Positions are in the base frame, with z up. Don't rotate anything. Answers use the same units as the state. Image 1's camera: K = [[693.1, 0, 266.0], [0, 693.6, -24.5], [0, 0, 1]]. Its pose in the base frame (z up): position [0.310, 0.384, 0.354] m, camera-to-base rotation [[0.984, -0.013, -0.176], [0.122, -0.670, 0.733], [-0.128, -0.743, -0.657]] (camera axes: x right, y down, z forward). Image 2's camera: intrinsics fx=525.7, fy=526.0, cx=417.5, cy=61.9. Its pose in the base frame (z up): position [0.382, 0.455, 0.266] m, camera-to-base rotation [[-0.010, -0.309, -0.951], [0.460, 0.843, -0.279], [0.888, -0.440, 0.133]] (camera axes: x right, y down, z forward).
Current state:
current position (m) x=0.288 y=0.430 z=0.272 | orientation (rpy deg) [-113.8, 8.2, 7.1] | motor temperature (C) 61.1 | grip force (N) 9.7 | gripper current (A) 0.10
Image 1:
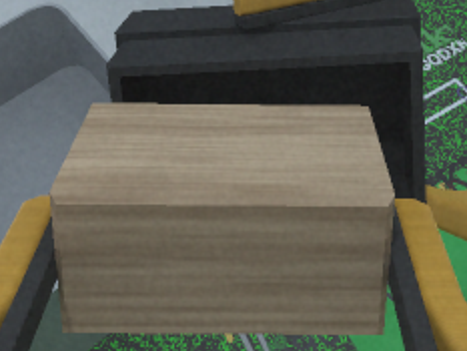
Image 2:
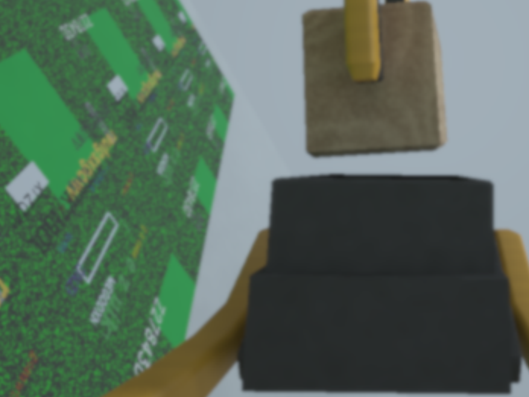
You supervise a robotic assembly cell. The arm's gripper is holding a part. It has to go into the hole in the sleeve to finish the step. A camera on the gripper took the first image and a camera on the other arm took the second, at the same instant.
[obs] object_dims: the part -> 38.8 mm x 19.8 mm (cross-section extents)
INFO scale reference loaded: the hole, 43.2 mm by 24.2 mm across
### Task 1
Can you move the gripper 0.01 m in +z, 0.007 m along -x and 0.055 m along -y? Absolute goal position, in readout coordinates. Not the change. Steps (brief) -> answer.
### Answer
Now at x=0.288 y=0.430 z=0.272
Move by x=-0.007 y=-0.055 z=0.010
x: 0.288 - 0.007 = 0.281
y: 0.430 - 0.055 = 0.375
z: 0.272 + 0.010 = 0.282
Answer: x=0.281 y=0.375 z=0.282
